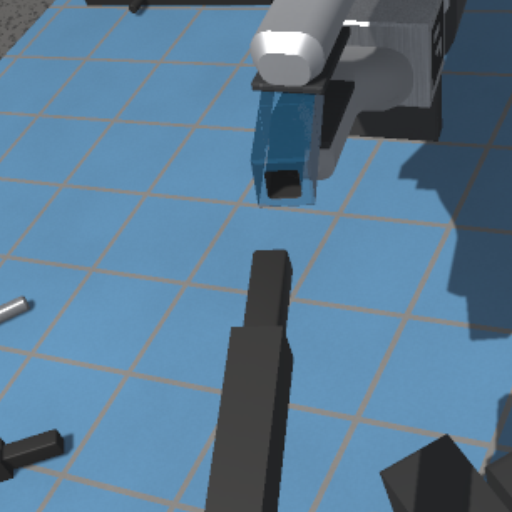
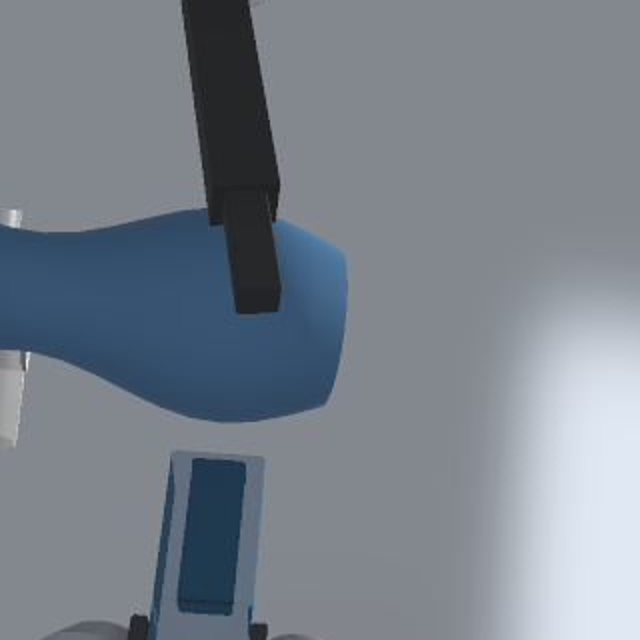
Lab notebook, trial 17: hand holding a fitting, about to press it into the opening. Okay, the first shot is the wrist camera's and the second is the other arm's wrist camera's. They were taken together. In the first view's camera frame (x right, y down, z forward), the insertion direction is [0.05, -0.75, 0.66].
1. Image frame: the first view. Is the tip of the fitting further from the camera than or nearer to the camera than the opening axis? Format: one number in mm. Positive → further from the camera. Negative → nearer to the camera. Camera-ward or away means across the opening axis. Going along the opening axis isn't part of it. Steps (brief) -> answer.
The first view: leading end at (273, 260), opening at (283, 184)
The second view: leading end at (259, 300), opening at (219, 471)
Let g be the gap along the axis, d the offset away from the first view's camera, and s the offset to the right in the first view
s ≈ -0.1 mm
In the first view it looks 9.1 mm out along the axis: 0.6 g + 0.8 d = 9.1
In the second view it looks 16.3 mm out along the axis: 0.9 g - 0.11 d + 0.41 s = 16.3
Solving: g = 17.9 mm, d = -2.1 mm
So: -2.1
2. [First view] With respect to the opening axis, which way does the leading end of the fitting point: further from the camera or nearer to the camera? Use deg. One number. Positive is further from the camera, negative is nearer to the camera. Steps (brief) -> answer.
If it were straight, the fitting would be seen about 41° from end-on
It's seen about 53° from end-on
Its back end leans 53 - 41 = 12° further from the camera, so its leading end points nearer to the camera
So: -12
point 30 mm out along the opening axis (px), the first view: (264, 343)
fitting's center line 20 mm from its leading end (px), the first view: (255, 402)
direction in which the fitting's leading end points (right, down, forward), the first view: [0.08, -0.86, 0.50]
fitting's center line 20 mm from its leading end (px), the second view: (235, 147)
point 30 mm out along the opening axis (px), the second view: (248, 200)
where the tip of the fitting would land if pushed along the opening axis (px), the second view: (242, 471)
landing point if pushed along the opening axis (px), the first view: (283, 172)
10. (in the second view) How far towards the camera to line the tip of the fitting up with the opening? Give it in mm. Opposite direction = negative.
-0.4
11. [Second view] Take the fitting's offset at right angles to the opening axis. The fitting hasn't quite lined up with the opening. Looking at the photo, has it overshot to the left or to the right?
It has overshot to the right.
